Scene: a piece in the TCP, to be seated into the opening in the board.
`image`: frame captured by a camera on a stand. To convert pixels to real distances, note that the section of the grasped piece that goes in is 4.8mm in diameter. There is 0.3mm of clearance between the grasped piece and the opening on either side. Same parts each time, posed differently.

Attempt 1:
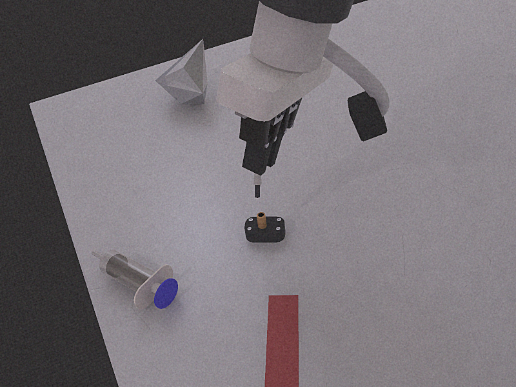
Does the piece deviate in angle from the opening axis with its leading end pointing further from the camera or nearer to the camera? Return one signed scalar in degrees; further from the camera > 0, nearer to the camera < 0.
-14

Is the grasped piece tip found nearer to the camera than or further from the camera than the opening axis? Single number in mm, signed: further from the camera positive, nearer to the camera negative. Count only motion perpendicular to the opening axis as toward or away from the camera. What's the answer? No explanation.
-1.9
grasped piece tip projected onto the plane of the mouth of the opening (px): x=259, y=216

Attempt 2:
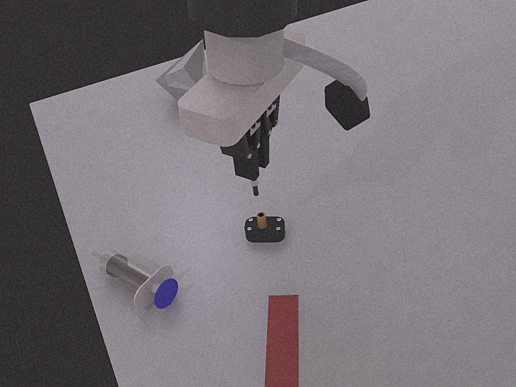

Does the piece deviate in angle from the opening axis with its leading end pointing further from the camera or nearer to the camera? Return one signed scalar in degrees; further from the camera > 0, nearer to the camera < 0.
+2

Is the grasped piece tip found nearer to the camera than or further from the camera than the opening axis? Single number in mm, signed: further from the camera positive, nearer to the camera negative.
+0.8
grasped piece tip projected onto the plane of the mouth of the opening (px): x=259, y=214

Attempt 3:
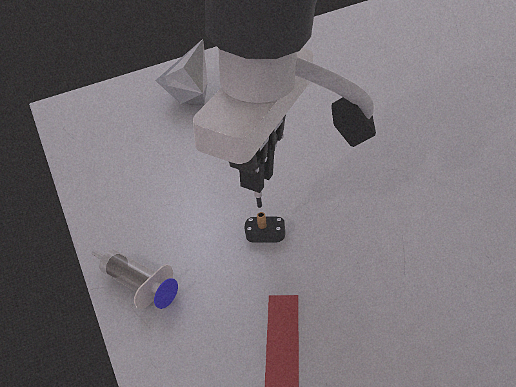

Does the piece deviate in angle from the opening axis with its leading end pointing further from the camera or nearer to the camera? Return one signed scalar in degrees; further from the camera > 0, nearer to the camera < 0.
0

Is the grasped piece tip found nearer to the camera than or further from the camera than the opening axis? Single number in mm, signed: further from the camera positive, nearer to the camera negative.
0.0
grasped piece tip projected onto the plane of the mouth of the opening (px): x=260, y=214

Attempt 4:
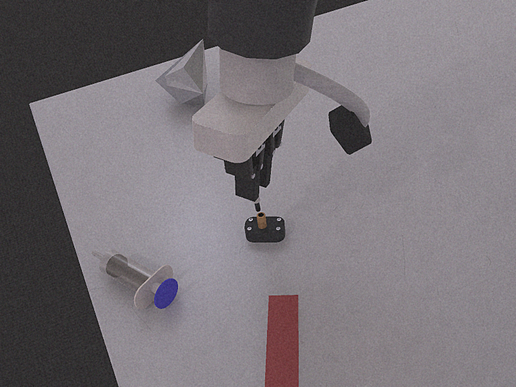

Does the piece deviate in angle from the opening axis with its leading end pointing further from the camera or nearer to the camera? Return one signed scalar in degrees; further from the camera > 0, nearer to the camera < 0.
+6

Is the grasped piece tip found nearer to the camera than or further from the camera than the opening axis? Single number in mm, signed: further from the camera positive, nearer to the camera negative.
+2.7
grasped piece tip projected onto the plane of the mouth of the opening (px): x=258, y=213

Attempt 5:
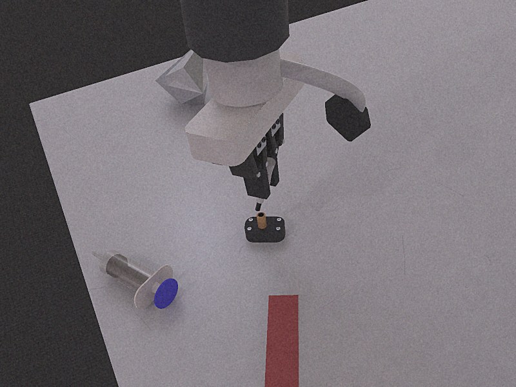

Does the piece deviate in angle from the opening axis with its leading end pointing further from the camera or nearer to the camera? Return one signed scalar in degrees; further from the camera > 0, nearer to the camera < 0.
+9

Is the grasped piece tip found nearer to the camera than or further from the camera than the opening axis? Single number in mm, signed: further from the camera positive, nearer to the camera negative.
+5.6
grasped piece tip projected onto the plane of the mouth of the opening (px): x=257, y=211

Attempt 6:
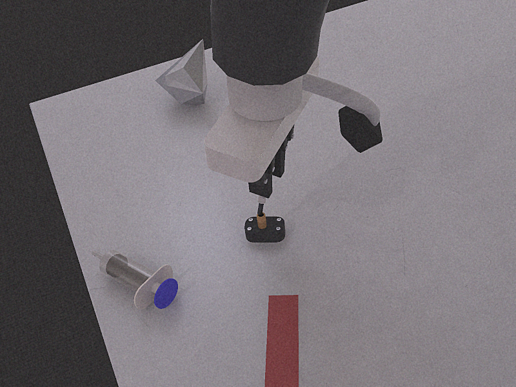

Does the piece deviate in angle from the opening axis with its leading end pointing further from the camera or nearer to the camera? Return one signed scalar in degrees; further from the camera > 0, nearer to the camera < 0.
-9

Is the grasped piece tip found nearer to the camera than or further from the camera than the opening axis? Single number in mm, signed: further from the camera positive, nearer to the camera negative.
+1.0
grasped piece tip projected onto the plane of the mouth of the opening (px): x=259, y=214

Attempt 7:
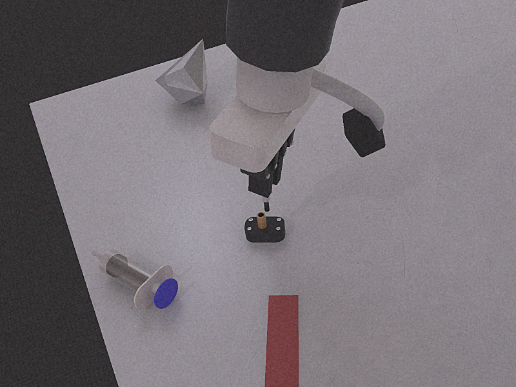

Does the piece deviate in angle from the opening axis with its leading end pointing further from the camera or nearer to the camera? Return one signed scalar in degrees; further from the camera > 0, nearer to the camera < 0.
0

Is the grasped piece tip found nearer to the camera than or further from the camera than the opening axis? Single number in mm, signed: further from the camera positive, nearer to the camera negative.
+2.8
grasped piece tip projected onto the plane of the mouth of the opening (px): x=267, y=212
